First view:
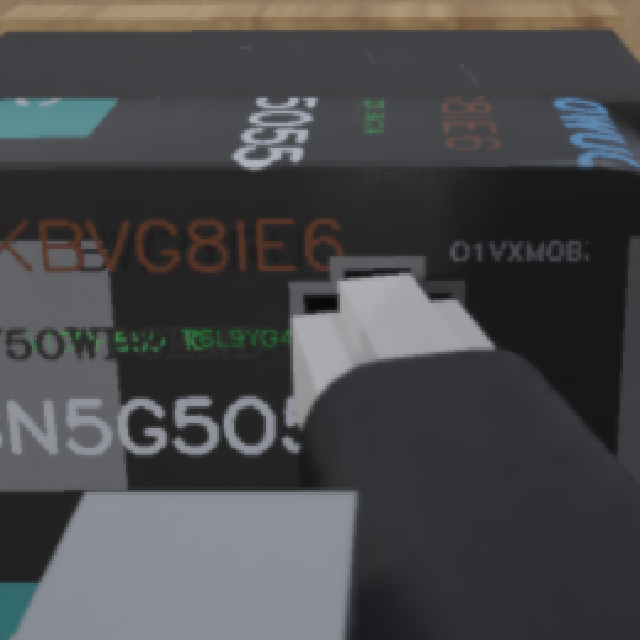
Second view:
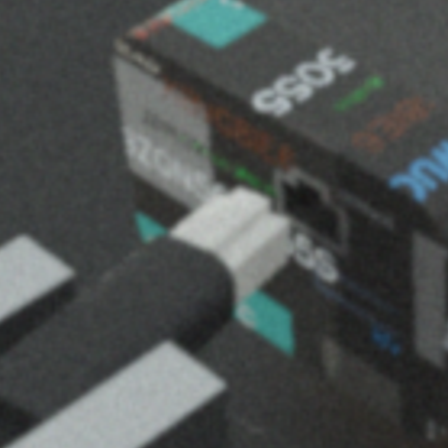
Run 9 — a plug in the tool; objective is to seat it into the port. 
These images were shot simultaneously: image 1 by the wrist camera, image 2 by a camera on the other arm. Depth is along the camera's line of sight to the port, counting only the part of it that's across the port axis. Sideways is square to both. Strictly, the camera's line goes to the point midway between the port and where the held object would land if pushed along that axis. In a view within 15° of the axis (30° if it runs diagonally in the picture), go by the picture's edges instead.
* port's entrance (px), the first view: [378, 332]
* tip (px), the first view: [375, 352]
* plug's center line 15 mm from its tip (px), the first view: [428, 455]
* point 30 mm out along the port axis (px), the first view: [365, 625]
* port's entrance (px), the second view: [310, 213]
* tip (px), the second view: [253, 226]
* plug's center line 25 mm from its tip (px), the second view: [149, 315]
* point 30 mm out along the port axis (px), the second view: [158, 322]
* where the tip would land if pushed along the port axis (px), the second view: [309, 186]
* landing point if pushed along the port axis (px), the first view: [379, 275]
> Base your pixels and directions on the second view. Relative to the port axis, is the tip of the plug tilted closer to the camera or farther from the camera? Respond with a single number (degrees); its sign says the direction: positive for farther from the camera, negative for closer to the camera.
15
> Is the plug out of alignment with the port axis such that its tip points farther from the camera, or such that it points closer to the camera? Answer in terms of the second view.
farther
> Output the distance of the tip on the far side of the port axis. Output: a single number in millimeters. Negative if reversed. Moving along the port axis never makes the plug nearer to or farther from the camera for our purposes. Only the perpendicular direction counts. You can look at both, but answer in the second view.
-4.0
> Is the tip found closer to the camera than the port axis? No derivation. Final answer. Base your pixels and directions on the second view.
yes
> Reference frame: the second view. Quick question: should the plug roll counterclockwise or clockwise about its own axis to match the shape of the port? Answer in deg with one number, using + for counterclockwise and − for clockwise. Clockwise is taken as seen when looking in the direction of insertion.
0
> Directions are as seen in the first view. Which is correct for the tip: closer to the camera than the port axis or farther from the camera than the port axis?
closer
